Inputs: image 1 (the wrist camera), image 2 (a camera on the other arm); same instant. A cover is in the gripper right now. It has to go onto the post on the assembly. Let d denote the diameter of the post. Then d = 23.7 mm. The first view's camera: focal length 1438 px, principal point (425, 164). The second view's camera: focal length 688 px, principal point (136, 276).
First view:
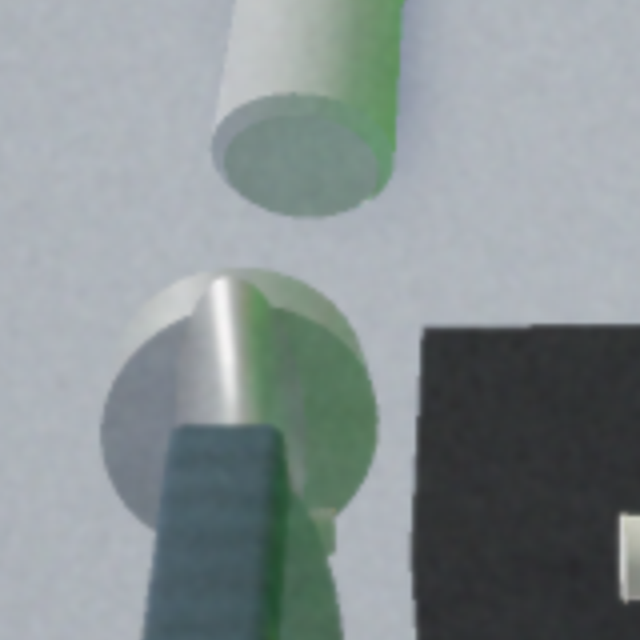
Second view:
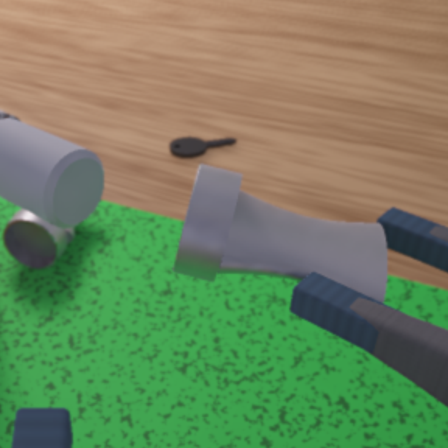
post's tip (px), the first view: (301, 168)
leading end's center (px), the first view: (238, 387)
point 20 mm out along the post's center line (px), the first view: (287, 294)
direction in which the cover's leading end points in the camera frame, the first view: [-0.16, -0.28, 0.95]
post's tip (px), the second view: (79, 191)
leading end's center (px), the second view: (186, 218)
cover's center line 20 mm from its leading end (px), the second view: (263, 237)
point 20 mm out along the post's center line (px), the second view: (130, 215)
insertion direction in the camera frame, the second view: [-0.73, -0.39, 0.56]
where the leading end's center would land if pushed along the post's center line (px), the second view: (89, 175)
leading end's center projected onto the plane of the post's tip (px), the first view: (270, 146)
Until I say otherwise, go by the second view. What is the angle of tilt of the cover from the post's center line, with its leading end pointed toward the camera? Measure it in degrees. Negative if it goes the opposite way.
+32
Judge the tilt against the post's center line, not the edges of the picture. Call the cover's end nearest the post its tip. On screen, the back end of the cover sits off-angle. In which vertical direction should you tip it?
Down
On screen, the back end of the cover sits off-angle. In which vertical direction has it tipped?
Up
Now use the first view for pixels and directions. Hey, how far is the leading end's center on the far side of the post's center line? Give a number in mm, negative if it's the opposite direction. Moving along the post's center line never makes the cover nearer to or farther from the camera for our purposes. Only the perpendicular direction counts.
-3.5
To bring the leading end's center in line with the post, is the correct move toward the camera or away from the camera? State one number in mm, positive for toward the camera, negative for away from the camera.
-3.5
